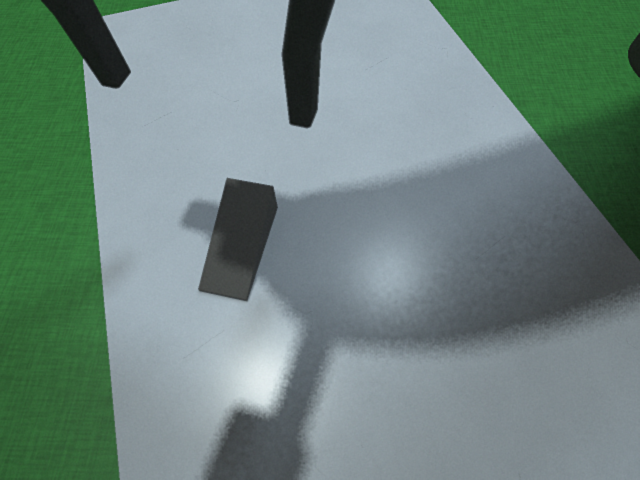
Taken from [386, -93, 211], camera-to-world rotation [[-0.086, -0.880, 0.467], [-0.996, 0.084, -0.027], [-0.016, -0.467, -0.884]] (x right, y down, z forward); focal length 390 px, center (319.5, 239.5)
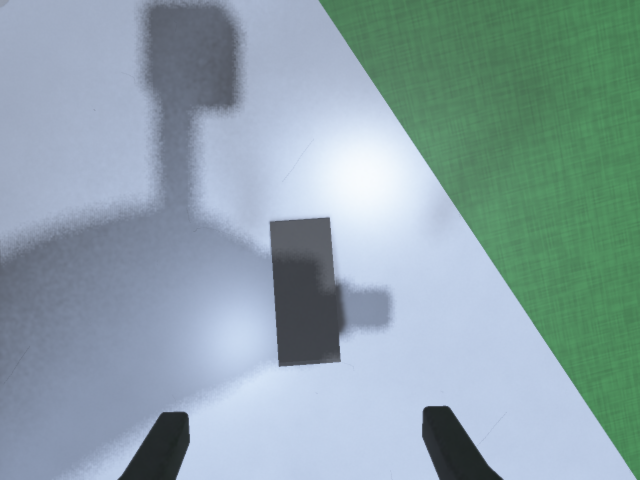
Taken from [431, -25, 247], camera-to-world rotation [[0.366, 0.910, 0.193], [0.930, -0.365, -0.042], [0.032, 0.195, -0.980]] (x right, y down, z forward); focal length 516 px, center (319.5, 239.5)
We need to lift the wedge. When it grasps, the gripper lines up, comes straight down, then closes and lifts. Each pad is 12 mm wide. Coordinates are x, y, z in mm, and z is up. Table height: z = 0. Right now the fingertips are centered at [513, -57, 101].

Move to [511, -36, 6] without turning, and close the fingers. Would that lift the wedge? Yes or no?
Yes

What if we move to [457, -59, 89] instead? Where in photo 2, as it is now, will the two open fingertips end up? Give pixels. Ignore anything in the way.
[115, 256] and [347, 253]

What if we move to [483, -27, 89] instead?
[247, 295] and [471, 291]

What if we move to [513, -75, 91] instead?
[146, 430] and [365, 425]
